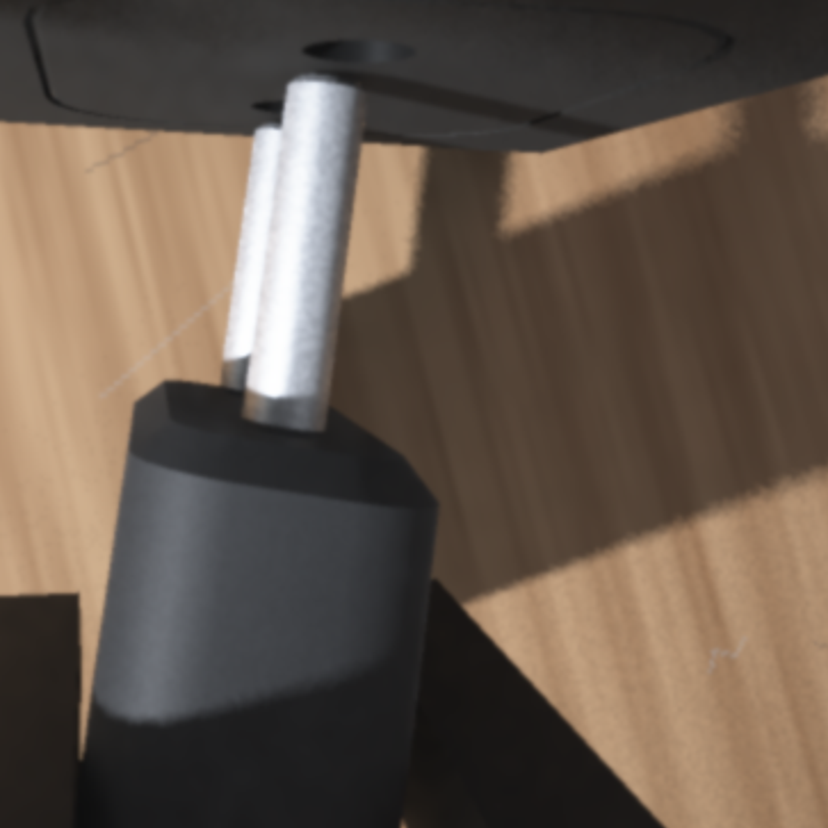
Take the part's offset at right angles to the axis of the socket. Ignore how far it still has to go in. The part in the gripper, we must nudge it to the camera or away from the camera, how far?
To the camera, 6.0 mm.

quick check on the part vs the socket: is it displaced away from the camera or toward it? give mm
away from the camera, 6.0 mm

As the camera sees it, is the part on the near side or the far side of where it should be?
the far side

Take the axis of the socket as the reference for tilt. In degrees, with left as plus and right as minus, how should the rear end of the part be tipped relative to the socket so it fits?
-5°

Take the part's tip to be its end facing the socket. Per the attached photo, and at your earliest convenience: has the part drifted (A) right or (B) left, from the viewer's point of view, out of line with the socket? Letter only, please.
B

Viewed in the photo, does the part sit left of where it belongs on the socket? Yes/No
Yes
